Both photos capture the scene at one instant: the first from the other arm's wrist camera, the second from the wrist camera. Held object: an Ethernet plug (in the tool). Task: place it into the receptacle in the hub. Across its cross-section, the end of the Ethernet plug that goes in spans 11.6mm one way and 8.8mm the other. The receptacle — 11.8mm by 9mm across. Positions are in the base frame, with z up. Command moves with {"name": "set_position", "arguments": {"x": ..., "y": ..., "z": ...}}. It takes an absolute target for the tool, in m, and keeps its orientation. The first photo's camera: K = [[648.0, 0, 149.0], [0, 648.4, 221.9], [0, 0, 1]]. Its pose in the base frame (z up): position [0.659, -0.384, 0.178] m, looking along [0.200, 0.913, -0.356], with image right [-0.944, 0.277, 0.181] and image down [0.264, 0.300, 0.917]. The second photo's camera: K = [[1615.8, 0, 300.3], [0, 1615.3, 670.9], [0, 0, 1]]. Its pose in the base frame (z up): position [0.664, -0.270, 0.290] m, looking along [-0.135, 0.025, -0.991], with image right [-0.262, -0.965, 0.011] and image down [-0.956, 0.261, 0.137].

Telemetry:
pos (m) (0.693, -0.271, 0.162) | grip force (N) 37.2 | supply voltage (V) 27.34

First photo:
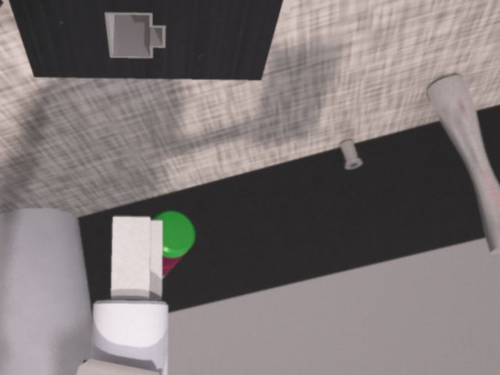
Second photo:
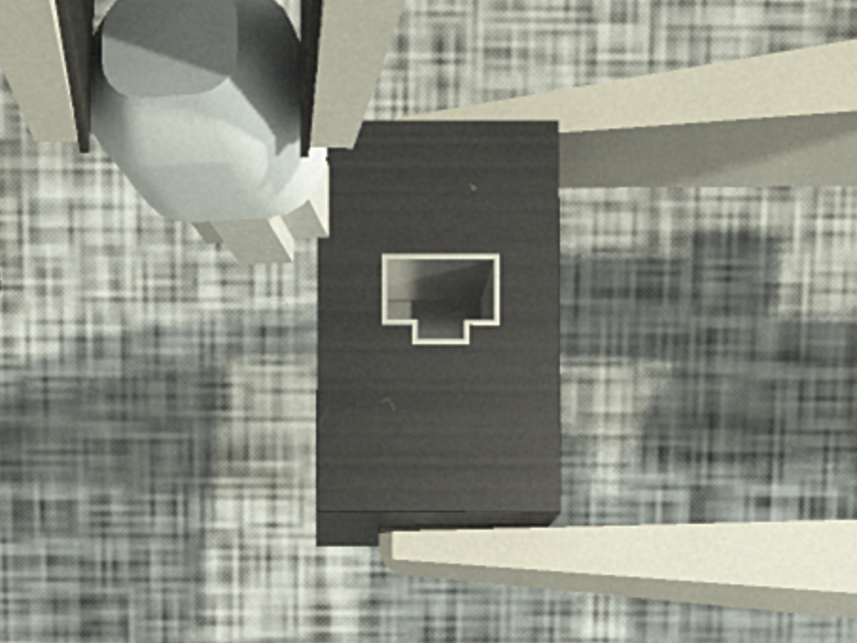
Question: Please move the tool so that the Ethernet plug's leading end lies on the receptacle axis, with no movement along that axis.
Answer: {"name": "set_position", "arguments": {"x": 0.689, "y": -0.289, "z": 0.162}}
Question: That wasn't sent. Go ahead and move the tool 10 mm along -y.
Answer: {"name": "set_position", "arguments": {"x": 0.693, "y": -0.281, "z": 0.162}}
